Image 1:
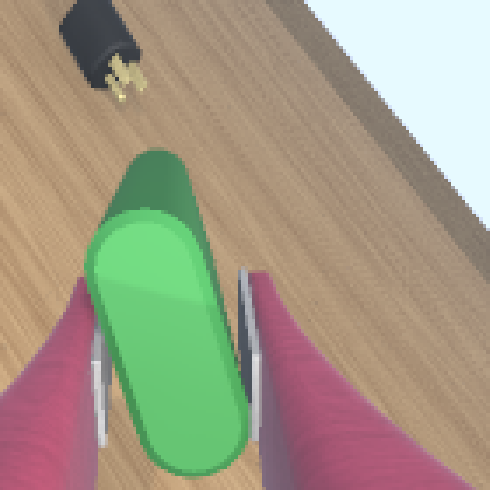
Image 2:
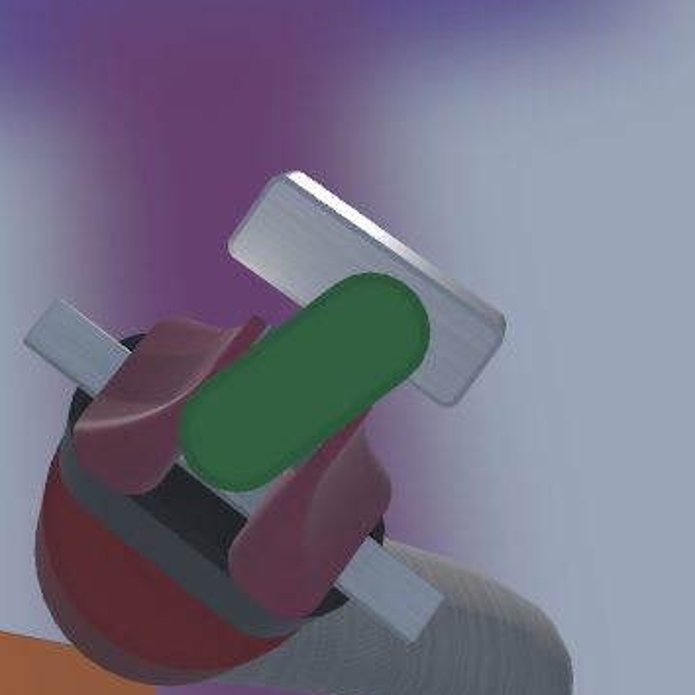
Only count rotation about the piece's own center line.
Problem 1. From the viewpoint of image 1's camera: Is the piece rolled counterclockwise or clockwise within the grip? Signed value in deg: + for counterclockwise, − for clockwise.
16
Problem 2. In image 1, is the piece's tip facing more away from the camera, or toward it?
Away
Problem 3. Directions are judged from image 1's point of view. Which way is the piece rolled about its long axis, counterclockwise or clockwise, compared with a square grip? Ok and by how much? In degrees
Counterclockwise, 16°
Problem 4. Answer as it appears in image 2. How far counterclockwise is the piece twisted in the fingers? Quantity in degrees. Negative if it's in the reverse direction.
-16
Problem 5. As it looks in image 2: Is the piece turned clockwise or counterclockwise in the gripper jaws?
Clockwise
